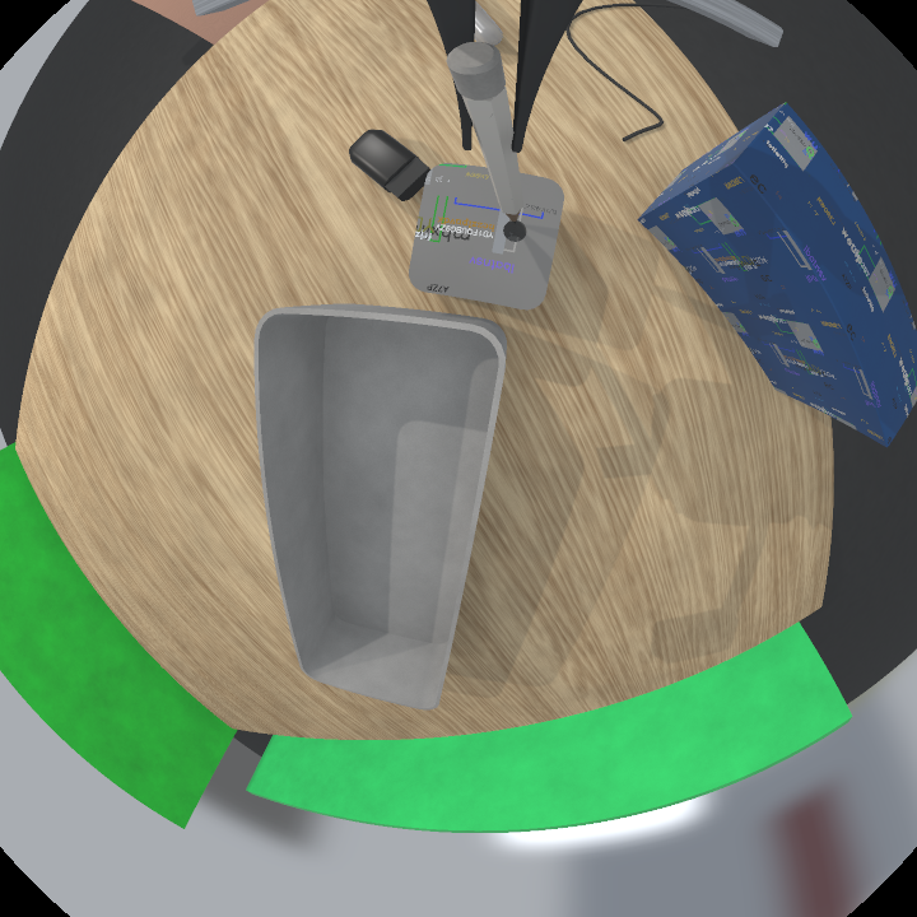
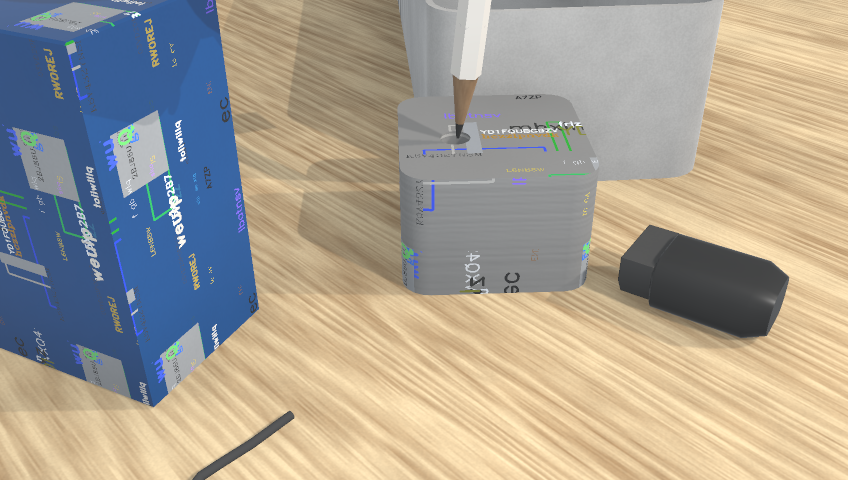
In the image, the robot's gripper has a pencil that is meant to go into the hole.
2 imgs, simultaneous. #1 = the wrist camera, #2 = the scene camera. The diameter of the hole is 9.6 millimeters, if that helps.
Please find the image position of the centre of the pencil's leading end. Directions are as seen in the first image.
(514, 222)
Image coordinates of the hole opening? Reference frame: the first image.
(514, 230)
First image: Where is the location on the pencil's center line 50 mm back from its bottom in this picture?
(503, 170)
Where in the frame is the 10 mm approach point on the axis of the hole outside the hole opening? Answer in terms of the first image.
(515, 226)
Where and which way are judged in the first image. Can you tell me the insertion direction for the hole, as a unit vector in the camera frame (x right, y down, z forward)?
[0.13, -0.39, 0.91]
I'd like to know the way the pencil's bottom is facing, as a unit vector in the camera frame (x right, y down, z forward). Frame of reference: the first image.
[0.20, -0.29, 0.93]
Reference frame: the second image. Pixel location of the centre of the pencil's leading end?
(457, 137)
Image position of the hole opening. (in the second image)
(454, 137)
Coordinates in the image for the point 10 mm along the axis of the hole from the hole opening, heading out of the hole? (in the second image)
(455, 107)
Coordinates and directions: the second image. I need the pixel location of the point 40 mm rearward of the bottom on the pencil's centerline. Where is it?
(473, 13)
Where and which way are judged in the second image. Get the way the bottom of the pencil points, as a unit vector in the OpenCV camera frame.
[-0.08, 0.79, 0.60]
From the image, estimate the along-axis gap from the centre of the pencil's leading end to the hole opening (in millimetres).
1.5 mm
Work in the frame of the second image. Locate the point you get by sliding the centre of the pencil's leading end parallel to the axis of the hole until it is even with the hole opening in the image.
(457, 142)
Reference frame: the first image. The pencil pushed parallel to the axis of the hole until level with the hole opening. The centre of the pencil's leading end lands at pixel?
(514, 223)
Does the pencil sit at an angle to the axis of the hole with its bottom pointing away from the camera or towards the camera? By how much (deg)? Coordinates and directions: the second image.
Away, 5°
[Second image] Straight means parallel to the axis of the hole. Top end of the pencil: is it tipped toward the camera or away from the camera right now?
toward
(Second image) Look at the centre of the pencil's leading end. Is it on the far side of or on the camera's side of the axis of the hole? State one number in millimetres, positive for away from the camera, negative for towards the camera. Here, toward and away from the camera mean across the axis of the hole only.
-3.2
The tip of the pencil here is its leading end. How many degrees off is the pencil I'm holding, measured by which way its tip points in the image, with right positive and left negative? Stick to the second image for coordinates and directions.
-5°
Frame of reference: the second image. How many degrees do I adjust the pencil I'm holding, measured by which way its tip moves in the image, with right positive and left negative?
5°
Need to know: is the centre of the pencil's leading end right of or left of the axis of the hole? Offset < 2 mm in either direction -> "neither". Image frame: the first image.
neither
